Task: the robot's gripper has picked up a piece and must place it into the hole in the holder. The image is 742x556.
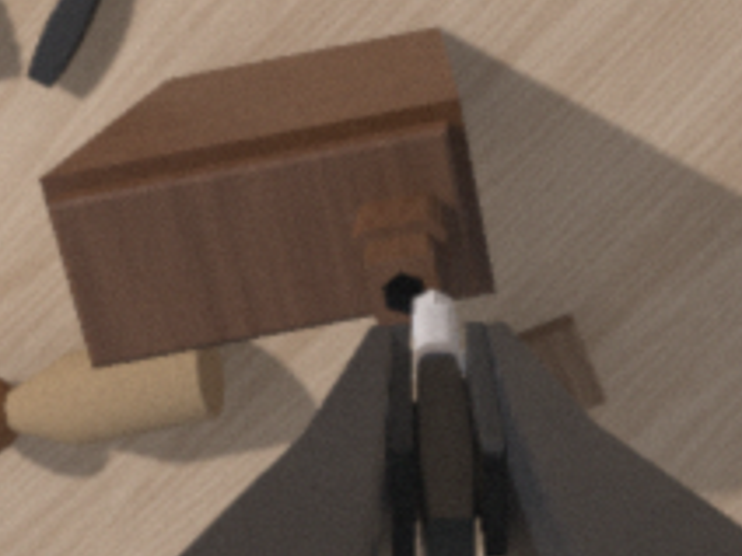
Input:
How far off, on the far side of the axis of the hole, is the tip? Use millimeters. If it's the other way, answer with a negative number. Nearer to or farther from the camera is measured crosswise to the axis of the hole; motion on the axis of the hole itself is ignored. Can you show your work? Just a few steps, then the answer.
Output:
Tip at (433, 309), hole at (404, 293)
Gap along the axis ≈ 2.0 mm
Pushed straight in, it lands at (432, 303)
Its miss has a component of 11.3 px away from the camera
Scale that way ≈ 6.78 px/mm
Offset = 11.3 / 6.78 = 1.7 mm
So: 1.7
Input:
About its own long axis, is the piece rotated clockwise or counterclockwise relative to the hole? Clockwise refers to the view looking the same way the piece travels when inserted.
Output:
Clockwise
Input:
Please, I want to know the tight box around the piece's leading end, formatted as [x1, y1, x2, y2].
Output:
[414, 290, 452, 328]
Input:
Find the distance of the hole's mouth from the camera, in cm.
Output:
14.2 cm
